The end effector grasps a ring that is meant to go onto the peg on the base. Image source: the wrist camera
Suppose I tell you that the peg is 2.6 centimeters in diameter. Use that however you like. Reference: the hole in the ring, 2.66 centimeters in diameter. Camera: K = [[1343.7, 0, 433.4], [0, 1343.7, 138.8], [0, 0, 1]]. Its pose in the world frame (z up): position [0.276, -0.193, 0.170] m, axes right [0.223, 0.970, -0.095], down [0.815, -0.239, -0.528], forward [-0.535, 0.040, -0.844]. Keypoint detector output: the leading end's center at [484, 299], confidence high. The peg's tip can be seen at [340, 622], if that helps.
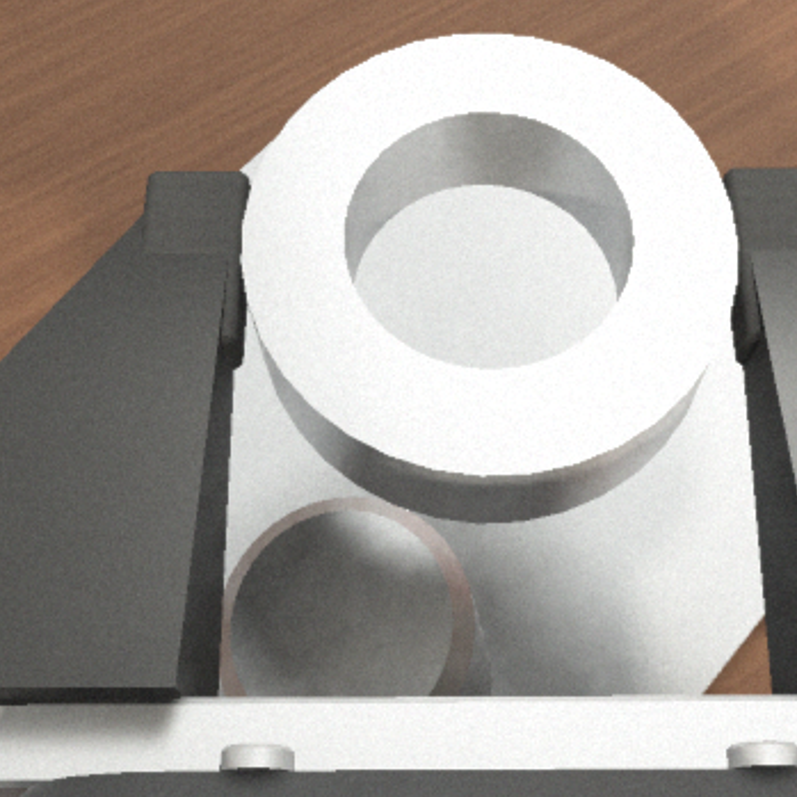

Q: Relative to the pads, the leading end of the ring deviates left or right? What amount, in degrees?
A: 0°

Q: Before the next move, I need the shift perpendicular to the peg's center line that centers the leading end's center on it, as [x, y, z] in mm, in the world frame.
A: [24.1, -21.3, 0.0]

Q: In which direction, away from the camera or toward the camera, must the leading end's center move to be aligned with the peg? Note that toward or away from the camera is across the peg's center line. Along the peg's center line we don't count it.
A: Toward

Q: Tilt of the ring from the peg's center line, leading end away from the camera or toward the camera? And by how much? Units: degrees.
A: 2° away

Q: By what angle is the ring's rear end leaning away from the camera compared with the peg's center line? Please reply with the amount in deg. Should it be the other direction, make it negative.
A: -2

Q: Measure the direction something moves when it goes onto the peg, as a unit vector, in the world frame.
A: [0.00, 0.00, -1.00]

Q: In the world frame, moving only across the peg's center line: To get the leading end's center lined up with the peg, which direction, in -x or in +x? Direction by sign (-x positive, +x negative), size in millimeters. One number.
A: -24

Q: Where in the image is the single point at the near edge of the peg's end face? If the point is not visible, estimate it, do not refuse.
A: [372, 737]

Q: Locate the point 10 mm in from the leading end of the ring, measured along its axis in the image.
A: [487, 254]

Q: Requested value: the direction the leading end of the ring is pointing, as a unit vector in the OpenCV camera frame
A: [0.00, 0.53, 0.85]

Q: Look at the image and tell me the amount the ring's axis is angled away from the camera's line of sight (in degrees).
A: 25

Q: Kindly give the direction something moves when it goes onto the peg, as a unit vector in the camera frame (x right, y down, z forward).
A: [0.09, 0.53, 0.84]

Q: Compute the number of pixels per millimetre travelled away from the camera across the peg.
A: 10.4

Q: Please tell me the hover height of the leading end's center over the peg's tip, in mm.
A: 12

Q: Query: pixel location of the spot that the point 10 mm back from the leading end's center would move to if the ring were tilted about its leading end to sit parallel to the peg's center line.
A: [477, 254]

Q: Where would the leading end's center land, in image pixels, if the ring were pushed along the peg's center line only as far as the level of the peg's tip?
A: [491, 347]

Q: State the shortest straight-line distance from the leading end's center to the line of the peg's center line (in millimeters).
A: 32
